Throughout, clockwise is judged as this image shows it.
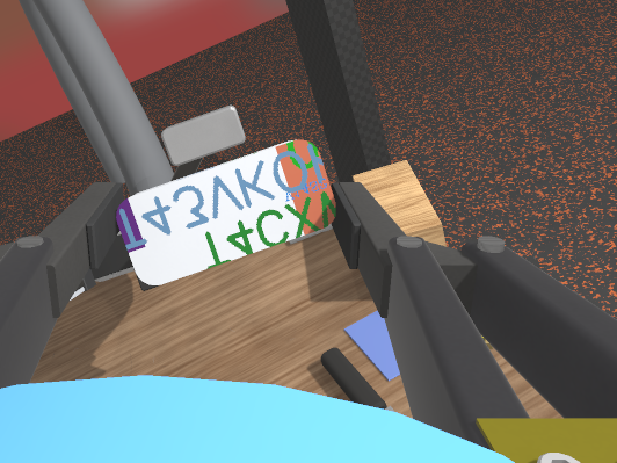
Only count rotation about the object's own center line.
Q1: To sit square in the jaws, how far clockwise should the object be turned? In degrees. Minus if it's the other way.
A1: 19
